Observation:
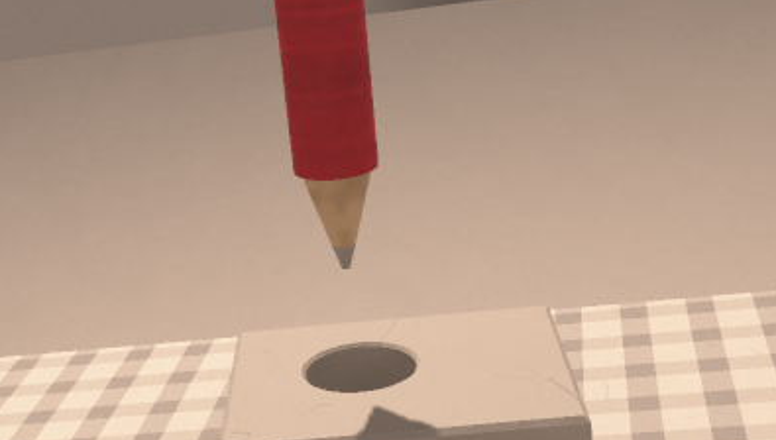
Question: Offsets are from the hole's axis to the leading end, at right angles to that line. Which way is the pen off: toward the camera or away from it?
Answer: Toward the camera, 2.3 mm.
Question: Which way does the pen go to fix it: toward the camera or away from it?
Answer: Away from the camera, 2.3 mm.
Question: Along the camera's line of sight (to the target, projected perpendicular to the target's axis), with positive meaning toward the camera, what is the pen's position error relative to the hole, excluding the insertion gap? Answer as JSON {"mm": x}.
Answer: {"mm": 2.3}
